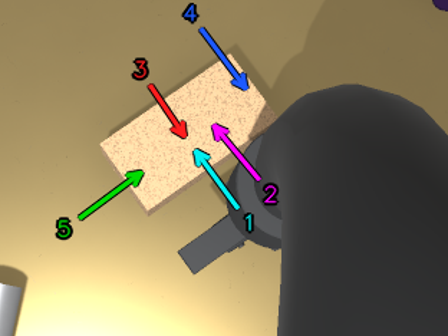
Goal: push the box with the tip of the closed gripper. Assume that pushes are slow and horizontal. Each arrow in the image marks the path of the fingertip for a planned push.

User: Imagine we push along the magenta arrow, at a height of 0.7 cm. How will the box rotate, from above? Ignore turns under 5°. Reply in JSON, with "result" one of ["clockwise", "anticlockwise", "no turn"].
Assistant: {"result": "anticlockwise"}
